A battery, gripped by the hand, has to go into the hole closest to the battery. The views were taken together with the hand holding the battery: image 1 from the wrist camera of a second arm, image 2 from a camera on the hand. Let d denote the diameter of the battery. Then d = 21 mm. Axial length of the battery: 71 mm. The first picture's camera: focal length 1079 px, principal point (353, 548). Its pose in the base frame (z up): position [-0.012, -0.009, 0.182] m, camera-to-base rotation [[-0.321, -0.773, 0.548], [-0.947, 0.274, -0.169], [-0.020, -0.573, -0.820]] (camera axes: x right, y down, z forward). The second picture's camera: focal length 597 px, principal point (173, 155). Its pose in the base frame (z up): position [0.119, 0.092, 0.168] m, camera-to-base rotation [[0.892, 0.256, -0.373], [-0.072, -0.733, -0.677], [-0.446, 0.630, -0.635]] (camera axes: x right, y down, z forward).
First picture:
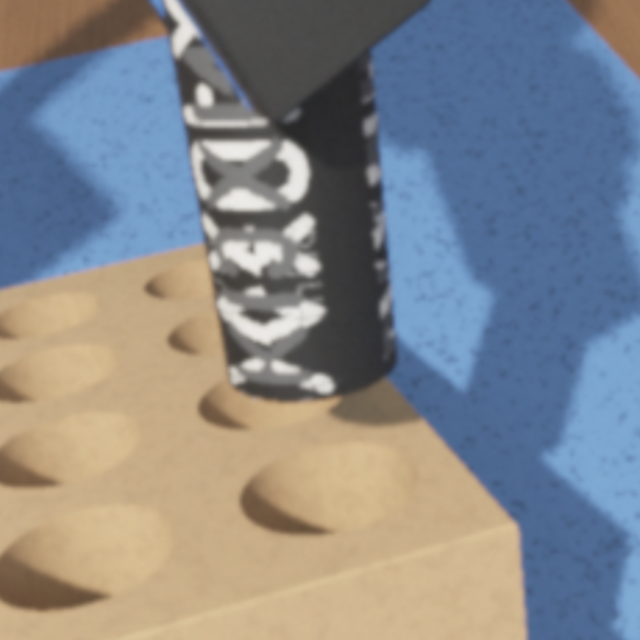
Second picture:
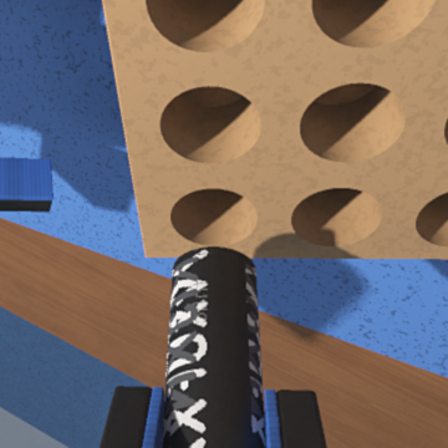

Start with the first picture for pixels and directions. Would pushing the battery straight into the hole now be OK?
No. Tilt the battery's tail end 3° to the left, pivoting on its tip. Then slide it straight in.
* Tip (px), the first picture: (313, 369)
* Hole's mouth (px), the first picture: (328, 486)
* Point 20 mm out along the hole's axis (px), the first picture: (302, 343)
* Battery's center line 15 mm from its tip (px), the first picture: (297, 248)
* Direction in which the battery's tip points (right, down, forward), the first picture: [0.10, 0.85, 0.52]
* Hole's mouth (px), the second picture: (213, 218)
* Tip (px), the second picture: (214, 269)
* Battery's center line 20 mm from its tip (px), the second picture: (214, 343)
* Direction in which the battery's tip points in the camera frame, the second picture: [0.05, -0.71, 0.70]
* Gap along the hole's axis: 16.3 mm
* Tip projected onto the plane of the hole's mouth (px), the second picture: (214, 220)
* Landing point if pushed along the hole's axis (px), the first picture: (333, 483)
